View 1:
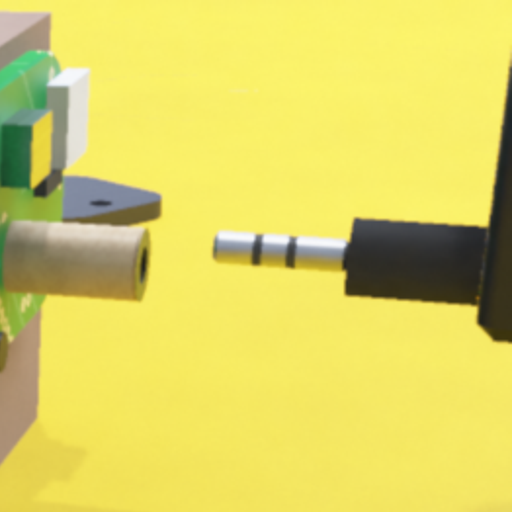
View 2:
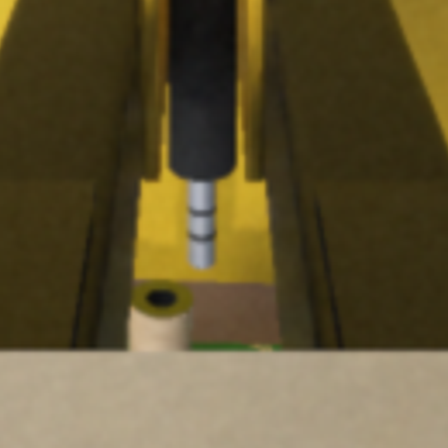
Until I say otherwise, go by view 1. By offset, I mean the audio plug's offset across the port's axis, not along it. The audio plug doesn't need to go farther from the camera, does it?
Yes, it does.
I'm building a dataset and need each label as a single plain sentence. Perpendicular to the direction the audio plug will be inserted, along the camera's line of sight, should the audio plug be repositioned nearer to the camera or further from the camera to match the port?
It should be repositioned further from the camera.
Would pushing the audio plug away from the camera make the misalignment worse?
No
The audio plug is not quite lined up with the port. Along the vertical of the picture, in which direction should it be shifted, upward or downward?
Downward
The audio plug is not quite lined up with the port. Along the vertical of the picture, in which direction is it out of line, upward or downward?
Upward
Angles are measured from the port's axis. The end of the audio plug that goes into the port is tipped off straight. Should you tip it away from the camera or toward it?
away
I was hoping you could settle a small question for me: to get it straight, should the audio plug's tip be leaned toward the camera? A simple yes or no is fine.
No
